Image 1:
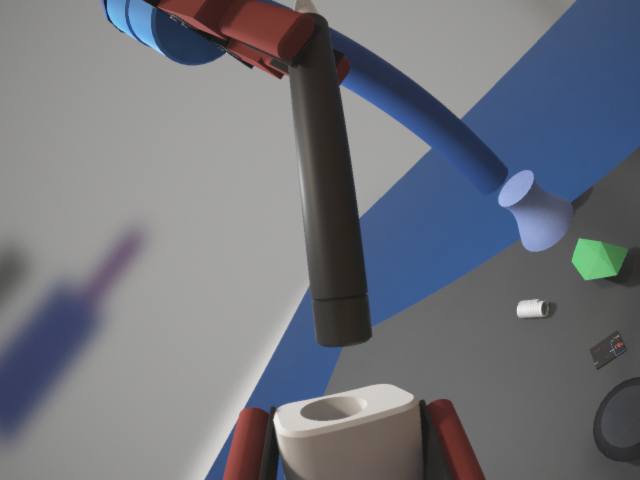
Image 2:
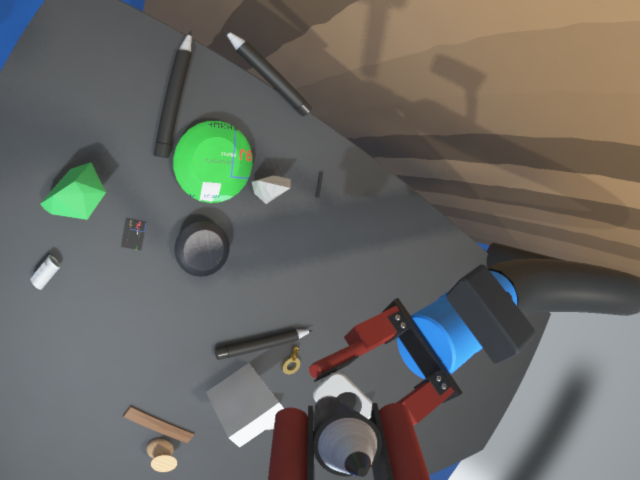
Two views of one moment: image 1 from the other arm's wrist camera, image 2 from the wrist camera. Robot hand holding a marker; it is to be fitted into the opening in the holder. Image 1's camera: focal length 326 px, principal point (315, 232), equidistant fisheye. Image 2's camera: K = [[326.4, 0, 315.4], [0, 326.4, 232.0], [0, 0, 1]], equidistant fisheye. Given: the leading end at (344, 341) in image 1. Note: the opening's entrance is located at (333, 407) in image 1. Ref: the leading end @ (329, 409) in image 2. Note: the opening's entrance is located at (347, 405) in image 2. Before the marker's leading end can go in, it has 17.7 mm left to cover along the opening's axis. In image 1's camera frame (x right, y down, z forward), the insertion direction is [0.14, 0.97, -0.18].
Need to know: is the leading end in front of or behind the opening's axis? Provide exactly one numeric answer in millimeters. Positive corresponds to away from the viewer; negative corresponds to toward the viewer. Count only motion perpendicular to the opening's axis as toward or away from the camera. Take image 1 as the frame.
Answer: +11.4
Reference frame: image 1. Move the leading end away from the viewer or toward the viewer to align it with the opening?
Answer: Toward
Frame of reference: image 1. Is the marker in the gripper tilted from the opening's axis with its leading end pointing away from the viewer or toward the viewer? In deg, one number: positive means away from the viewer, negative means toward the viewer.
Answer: +2
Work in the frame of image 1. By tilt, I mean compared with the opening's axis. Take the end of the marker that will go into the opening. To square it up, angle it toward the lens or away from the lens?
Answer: Toward the lens
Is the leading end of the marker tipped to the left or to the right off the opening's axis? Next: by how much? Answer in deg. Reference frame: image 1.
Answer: 2 deg left
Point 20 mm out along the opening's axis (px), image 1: (323, 342)
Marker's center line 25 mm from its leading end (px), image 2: (330, 412)
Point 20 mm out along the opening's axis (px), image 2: (350, 409)
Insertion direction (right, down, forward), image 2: [0.01, 0.40, 0.92]
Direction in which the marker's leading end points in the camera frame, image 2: [0.00, 0.44, 0.90]
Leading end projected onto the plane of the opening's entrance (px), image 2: (328, 406)
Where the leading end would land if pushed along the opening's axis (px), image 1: (351, 393)
